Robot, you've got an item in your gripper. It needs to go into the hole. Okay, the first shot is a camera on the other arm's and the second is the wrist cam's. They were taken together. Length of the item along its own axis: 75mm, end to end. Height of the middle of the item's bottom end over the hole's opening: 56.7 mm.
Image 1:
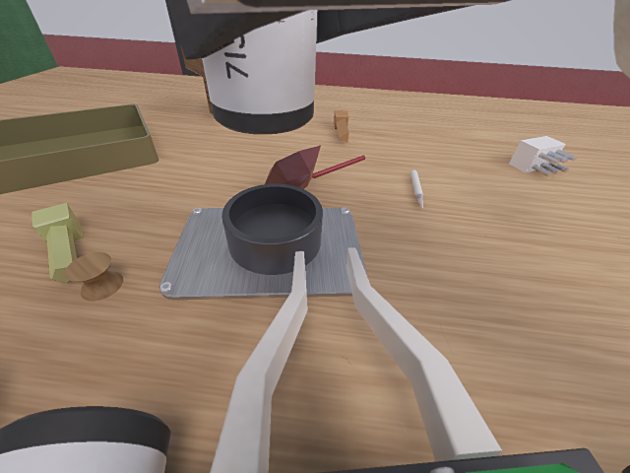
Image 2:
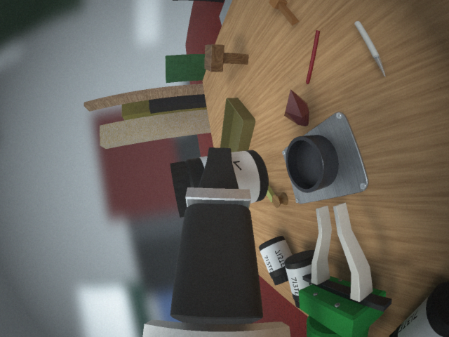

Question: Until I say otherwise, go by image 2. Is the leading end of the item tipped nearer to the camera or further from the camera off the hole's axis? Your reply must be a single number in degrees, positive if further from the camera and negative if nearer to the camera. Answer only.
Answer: 0

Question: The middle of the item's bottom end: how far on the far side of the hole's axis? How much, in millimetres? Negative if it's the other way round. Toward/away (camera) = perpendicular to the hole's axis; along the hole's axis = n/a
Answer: 0.6

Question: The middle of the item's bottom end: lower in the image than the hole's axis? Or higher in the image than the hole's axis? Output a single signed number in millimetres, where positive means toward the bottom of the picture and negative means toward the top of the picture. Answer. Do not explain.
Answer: 0.9

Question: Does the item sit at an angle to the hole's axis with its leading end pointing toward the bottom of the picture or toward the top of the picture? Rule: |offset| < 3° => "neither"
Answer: neither
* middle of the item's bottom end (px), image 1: (264, 116)
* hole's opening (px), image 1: (273, 209)
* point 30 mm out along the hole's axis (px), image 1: (270, 165)
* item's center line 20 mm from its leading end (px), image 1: (261, 70)
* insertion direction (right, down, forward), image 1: [-0.04, 0.75, 0.66]
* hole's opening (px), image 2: (302, 164)
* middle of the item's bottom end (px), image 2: (256, 175)
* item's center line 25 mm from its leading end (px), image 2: (231, 180)
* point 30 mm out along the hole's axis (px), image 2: (280, 169)
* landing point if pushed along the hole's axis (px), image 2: (302, 165)
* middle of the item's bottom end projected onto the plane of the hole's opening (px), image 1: (271, 210)
